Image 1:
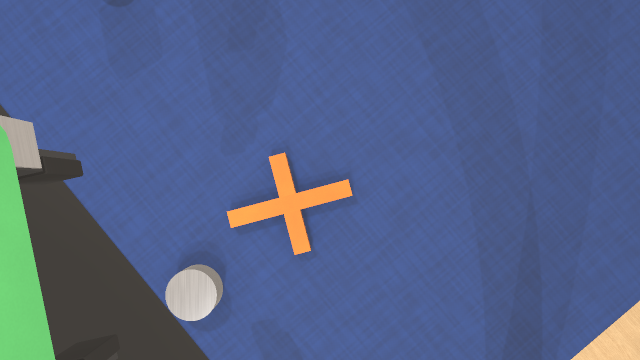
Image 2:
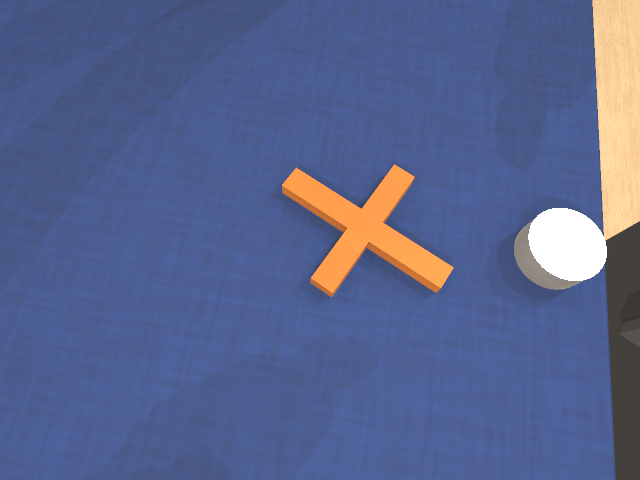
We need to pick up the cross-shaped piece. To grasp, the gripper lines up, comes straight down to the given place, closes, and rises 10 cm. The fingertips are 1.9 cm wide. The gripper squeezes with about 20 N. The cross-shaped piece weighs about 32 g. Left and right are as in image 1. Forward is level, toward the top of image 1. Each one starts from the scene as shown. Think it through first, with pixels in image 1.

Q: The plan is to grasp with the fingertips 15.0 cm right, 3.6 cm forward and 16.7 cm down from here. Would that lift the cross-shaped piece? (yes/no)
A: Open fingertips: [341, 147] and [360, 227]
Their height above the table: 0.2 cm
Way in: clear.
The fingers overlap it by 0.9 cm from their tips.
Width at the pads: 1.5 cm
Once gripped, the pads press on it head-on.
Weight: about 32 g
Center of mass: [290, 203], 5.7 cm horizontally from the middle of where it's gripped
The pads can hold that.
Answer: yes

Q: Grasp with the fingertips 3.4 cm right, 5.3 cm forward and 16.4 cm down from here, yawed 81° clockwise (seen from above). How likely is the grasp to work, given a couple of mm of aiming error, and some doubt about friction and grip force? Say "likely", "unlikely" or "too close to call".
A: Open fingertips: [191, 184] and [269, 154]
Their height above the table: 0.6 cm
Way in: a finger hits the cross-shaped piece at [270, 156].
Answer: unlikely

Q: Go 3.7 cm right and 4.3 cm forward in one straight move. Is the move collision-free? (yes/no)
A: Path of the gripper's tip: [79, 259] to [155, 172]
Height above the table: 17.0 cm to 17.0 cm
Nothing is in the way.
Answer: yes

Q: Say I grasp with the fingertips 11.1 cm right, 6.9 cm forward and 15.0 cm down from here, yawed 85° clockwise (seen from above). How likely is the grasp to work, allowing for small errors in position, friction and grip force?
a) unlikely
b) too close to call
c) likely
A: Open fingertips: [269, 164] and [351, 137]
Their height above the table: 1.9 cm
Way in: clear.
Between the pads: nothing. They close 0.8 cm short of it.
Answer: a

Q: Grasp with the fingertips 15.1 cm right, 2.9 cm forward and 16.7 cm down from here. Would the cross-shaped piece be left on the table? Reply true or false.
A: Open fingertips: [343, 153] and [361, 234]
Their height above the table: 0.3 cm
Way in: clear.
The fingers overlap it by 0.8 cm from their tips.
Width at the pads: 1.5 cm
Once gripped, the pads press on it head-on.
Weight: about 32 g
Center of mass: [290, 203], 5.7 cm horizontally from the middle of where it's gripped
The pads can hold that.
Answer: false
